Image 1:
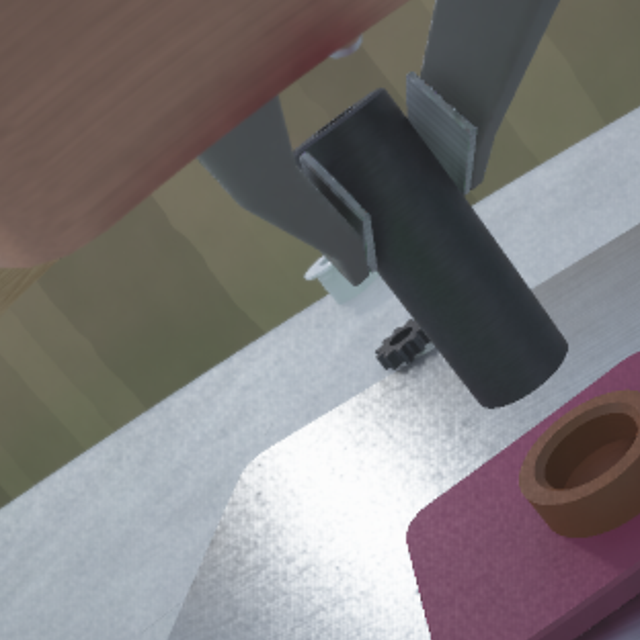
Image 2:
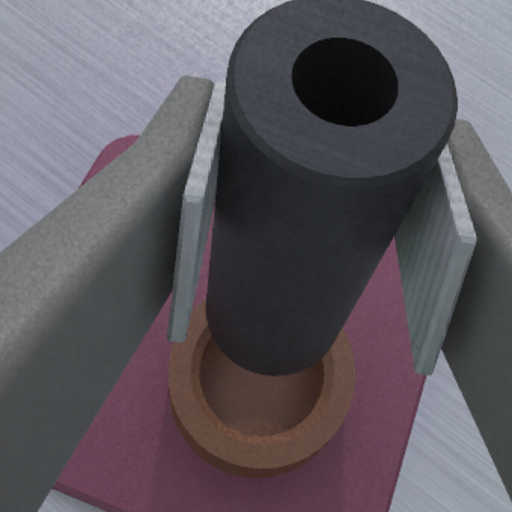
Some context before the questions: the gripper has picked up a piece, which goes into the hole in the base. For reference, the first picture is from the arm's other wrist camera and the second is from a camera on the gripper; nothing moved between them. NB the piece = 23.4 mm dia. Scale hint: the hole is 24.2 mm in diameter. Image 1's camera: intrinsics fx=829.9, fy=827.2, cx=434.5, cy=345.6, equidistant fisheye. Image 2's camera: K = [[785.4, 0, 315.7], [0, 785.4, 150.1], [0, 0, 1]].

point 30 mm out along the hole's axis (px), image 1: (513, 344)
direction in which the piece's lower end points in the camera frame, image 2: [-0.15, 0.51, 0.85]
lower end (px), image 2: (274, 307)
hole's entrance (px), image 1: (586, 444)
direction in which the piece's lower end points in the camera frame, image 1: [0.58, 0.75, 0.32]
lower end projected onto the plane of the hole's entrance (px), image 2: (262, 345)
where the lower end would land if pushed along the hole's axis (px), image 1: (574, 442)
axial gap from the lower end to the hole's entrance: 22.2 mm
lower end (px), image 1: (522, 371)
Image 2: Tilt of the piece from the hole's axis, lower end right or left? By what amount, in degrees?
0°
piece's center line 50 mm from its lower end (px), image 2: (319, 162)
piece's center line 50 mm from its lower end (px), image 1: (384, 186)
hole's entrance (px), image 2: (263, 368)
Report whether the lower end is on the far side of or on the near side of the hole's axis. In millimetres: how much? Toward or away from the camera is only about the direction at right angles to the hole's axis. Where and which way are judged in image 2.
far side, 4.2 mm
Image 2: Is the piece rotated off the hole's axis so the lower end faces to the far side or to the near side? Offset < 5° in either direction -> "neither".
neither
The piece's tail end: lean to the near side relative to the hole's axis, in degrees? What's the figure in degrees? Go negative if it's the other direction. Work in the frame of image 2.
0
